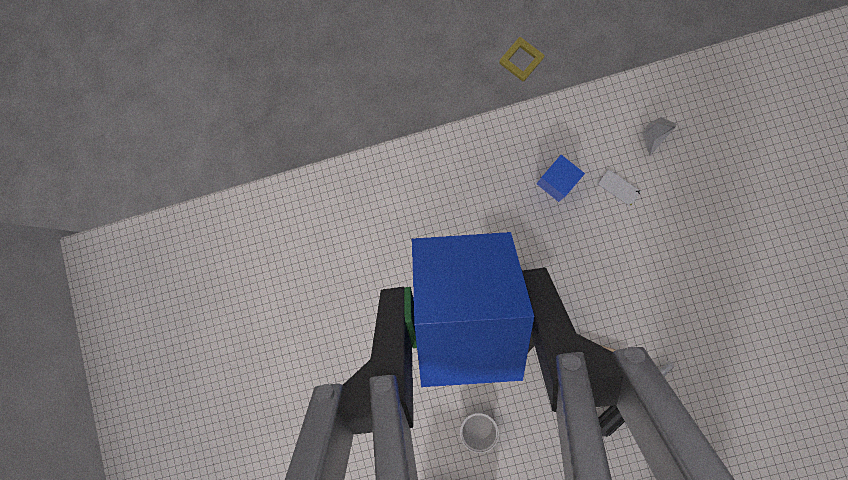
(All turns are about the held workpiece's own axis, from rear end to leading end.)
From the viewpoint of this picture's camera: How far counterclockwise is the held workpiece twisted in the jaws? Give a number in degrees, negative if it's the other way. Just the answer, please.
-6
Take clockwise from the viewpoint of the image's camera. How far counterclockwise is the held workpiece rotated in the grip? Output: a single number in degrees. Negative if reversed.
-6
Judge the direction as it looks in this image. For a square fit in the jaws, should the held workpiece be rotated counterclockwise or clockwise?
counterclockwise
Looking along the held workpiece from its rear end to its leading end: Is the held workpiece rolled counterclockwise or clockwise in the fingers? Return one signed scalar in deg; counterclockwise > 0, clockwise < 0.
-6
